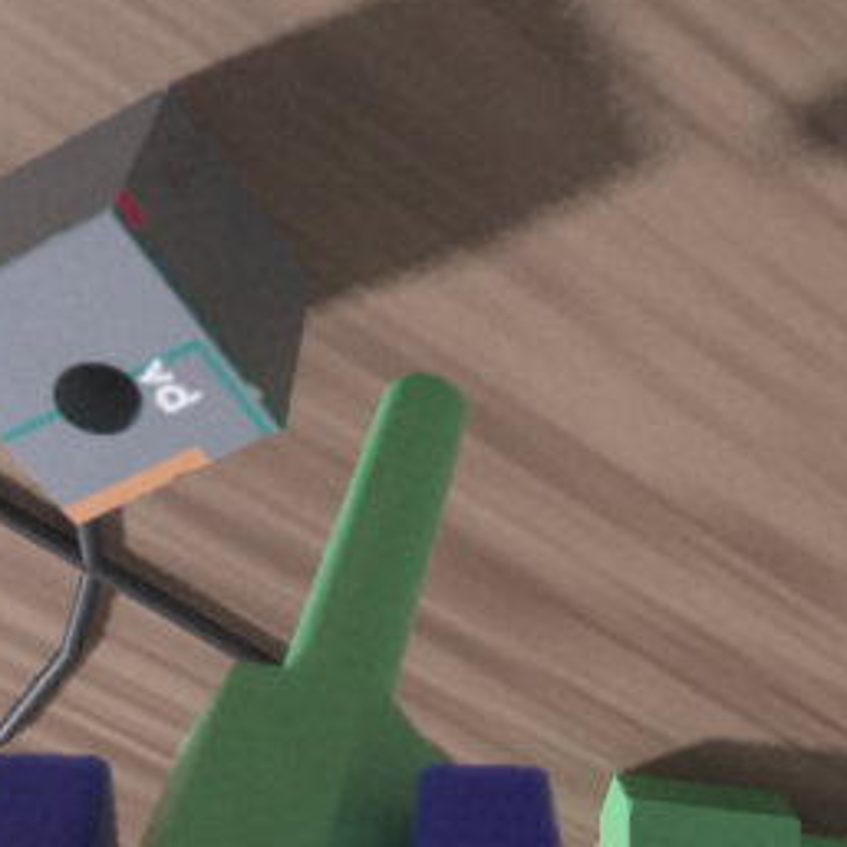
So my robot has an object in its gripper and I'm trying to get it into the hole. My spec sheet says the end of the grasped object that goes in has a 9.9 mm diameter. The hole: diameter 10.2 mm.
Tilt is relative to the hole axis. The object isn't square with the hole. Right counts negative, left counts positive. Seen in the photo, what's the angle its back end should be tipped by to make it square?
-9°
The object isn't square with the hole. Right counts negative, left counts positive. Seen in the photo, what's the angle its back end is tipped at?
9°
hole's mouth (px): (98, 399)
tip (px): (425, 409)
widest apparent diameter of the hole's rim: 92 px
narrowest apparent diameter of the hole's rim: 71 px
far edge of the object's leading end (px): (415, 443)
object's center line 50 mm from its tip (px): (315, 755)
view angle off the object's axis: 37°
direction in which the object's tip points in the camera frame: [0.17, -0.51, 0.84]
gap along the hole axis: 0.9 mm
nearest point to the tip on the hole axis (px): (96, 404)
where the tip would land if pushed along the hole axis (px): (425, 405)
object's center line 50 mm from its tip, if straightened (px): (411, 767)
